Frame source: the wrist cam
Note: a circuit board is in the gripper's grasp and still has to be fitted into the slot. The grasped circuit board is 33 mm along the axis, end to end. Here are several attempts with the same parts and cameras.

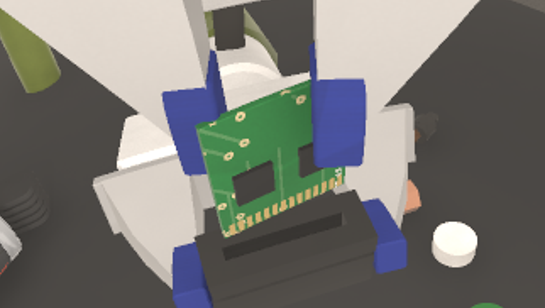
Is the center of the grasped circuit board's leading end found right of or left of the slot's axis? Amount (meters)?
0.001 m right
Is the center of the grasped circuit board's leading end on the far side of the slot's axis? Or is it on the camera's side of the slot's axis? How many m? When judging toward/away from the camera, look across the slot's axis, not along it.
0.003 m to the camera's side
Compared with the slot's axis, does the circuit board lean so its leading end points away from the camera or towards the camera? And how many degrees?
0°
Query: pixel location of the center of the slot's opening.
(285,235)

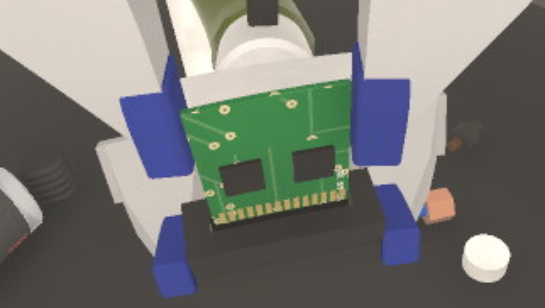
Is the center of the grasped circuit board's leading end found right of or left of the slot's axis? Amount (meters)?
0.000 m
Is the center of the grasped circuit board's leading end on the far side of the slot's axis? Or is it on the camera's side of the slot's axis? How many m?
0.000 m
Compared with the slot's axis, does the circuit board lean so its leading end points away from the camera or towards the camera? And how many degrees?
0°
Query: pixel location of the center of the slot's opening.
(280,210)

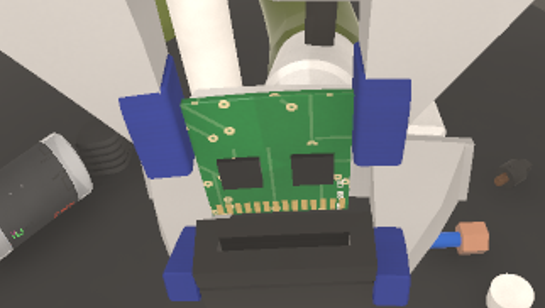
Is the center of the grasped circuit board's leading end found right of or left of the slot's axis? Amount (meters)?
0.000 m
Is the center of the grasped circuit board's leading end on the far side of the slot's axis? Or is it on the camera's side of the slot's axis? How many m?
0.000 m
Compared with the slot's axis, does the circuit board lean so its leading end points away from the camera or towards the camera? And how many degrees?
0°
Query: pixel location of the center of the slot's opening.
(283,241)

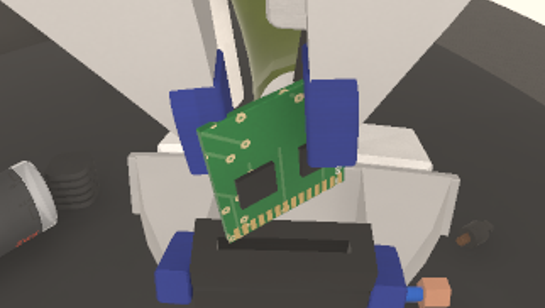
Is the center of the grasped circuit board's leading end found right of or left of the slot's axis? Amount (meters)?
0.000 m
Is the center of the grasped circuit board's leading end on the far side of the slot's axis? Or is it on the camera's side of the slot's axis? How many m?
0.000 m
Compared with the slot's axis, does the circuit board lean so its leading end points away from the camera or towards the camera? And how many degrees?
8° away
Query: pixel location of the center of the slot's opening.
(284,244)

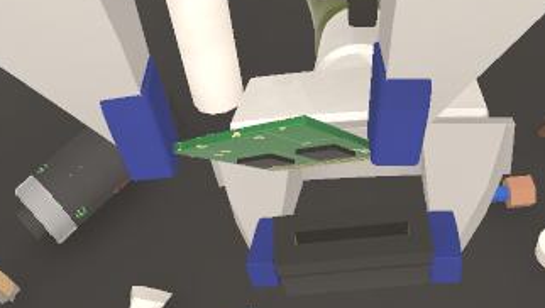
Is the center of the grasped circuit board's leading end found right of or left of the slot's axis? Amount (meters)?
0.002 m left
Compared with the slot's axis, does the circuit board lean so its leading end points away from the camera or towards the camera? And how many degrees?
22° away
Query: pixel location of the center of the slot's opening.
(351,232)

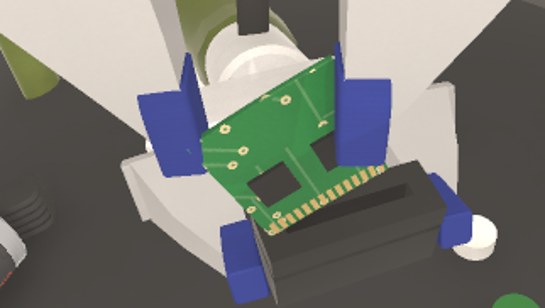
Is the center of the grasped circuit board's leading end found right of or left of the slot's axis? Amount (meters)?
0.005 m left
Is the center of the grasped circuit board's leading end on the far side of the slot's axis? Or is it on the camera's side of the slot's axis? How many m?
0.004 m to the camera's side
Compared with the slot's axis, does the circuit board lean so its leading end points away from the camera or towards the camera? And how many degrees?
4° away
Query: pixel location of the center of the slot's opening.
(349,206)

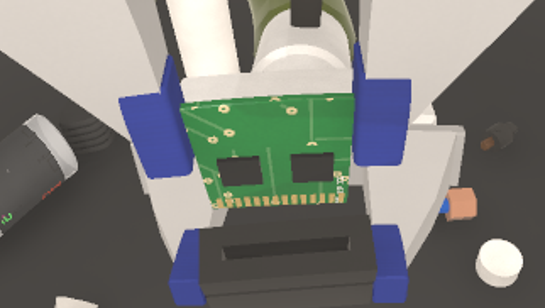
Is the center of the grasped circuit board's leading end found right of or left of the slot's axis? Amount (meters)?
0.000 m
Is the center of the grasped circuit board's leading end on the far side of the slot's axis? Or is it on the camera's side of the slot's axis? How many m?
0.002 m to the far side
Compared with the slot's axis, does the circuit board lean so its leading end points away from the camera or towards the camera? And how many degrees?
0°
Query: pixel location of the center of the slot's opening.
(285,247)

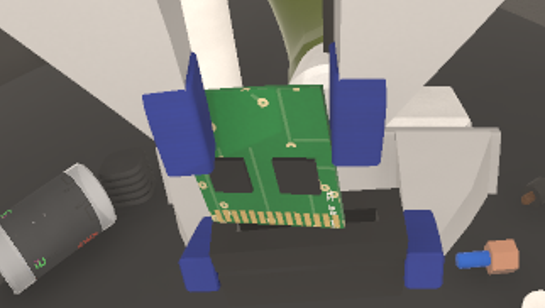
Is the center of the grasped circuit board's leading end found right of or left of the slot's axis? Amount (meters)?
0.006 m left
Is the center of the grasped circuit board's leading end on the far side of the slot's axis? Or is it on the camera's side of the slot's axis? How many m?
0.003 m to the camera's side
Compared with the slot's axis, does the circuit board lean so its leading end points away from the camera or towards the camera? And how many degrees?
7° towards
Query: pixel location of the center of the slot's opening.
(306,219)
